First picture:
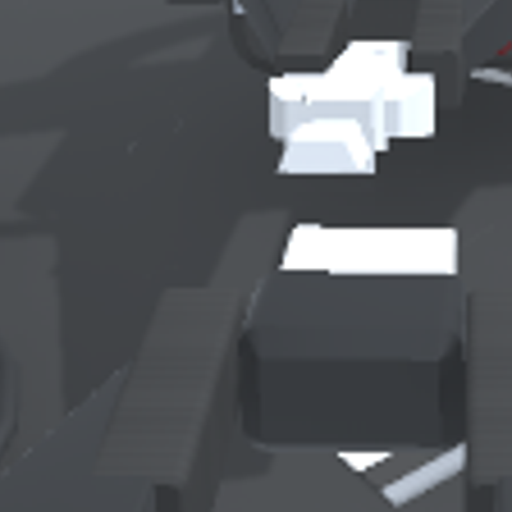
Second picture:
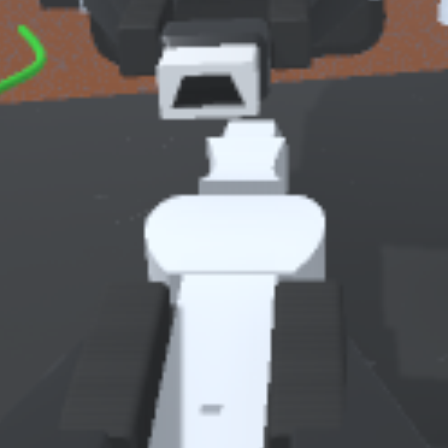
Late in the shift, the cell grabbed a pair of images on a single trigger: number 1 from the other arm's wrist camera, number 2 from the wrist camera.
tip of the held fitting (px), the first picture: (318,155)
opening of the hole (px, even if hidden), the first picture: (374,270)
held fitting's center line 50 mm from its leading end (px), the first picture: (372,76)
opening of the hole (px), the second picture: (207,91)
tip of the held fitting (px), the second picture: (252,131)
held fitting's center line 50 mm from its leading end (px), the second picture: (220,367)
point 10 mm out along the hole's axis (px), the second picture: (202,111)
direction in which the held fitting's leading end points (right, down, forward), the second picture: [0.03, -0.47, 0.88]
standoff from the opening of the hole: 25 mm
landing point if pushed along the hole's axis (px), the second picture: (259,78)
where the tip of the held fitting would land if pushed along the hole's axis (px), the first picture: (287,253)
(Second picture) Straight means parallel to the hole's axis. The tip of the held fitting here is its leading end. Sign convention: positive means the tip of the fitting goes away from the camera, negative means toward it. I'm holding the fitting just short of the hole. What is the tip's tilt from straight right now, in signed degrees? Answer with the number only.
-10
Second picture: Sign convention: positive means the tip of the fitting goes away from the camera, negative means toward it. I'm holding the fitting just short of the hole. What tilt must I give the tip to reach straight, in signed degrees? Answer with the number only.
10
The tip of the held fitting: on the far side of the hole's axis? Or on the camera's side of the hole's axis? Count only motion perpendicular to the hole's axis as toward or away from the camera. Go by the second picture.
camera's side
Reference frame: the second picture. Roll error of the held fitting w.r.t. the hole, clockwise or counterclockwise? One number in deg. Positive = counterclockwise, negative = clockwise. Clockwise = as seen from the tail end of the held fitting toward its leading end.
-2
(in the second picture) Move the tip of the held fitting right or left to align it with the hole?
left
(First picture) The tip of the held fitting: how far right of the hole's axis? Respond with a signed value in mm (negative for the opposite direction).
-9
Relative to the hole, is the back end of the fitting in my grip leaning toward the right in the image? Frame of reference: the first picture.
Yes
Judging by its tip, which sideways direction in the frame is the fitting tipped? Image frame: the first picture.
Left
